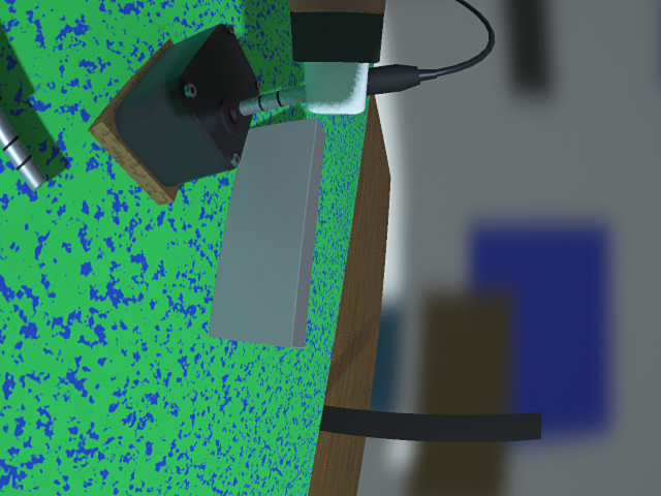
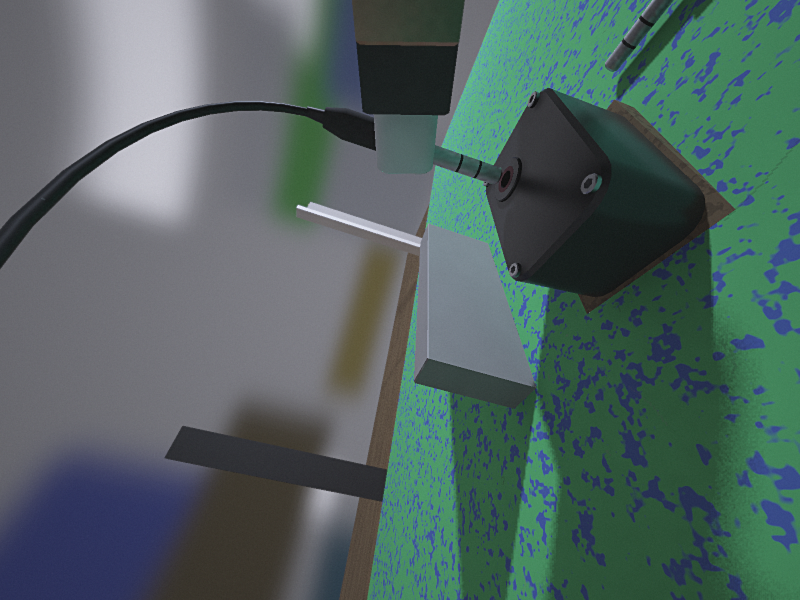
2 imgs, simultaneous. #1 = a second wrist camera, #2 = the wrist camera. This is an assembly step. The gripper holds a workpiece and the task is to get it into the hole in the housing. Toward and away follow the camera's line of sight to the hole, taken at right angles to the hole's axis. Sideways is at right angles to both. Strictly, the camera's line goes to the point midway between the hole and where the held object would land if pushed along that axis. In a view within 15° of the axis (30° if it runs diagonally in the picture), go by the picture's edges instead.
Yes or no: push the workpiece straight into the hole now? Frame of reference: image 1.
No. Tilt the workpiece's rear end 4° away from the camera, pivoting on its tip. Shift the workpiece 1.7 mm down in the image and 1.0 mm toward the camera. Then slide it straight in.
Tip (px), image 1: (241, 108)
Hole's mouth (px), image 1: (233, 115)
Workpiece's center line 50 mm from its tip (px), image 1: (369, 81)
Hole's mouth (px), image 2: (505, 179)
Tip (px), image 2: (499, 177)
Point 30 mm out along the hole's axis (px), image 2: (434, 158)
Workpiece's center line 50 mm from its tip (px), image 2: (373, 134)
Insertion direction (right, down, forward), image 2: [0.96, 0.17, 0.21]
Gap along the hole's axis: 3.8 mm
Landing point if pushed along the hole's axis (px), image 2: (507, 179)
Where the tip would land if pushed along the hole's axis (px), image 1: (232, 111)
